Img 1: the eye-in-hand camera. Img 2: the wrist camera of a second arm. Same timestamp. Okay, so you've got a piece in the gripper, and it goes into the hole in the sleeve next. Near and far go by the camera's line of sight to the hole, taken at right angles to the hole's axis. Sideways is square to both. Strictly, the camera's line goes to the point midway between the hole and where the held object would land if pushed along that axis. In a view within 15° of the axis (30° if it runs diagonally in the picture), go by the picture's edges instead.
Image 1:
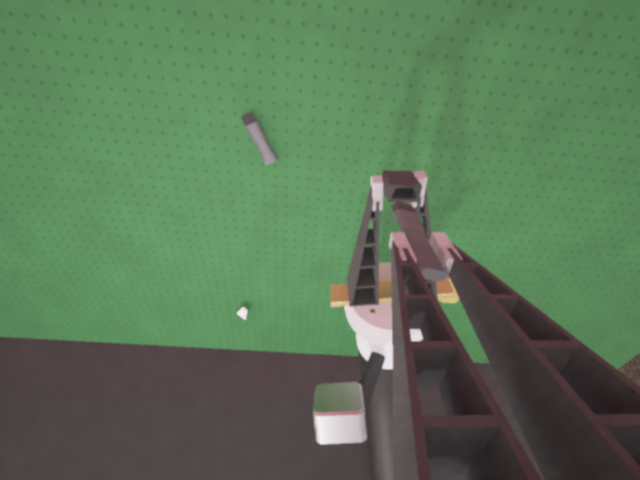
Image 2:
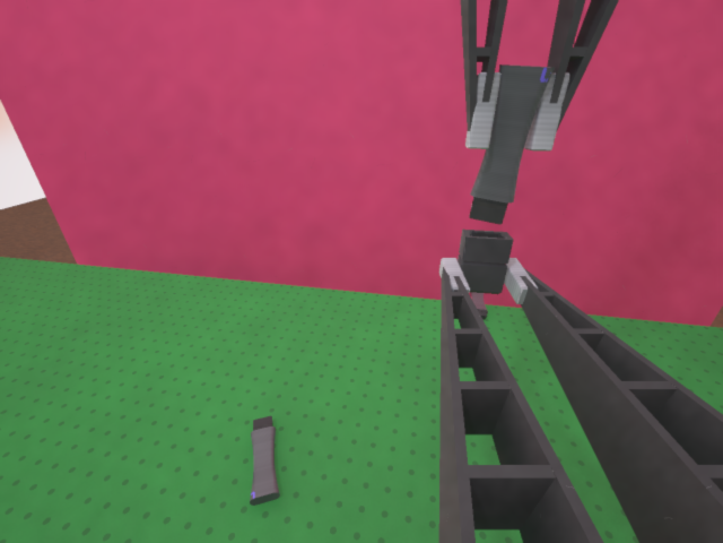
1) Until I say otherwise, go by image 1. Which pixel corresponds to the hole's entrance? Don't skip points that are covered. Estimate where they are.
[404, 193]
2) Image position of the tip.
[402, 205]
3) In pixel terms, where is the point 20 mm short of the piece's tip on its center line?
[412, 229]
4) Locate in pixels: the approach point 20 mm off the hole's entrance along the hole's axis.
[415, 210]
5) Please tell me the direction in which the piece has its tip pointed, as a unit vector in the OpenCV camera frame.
[-0.05, -0.68, 0.73]
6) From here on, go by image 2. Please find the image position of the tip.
[485, 219]
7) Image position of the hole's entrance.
[486, 234]
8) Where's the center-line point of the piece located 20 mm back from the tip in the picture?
[500, 165]
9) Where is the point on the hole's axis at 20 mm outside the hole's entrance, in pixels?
[496, 182]
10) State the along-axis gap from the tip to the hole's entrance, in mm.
7.0
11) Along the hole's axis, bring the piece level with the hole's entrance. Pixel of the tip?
[482, 237]
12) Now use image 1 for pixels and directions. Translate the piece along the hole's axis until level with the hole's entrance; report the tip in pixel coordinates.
[399, 200]
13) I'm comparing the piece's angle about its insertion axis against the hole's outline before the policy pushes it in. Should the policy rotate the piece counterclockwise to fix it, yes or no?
Yes.
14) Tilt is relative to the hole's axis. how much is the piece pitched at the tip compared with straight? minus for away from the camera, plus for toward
+9°
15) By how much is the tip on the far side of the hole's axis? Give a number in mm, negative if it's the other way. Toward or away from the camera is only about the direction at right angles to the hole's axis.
1.8
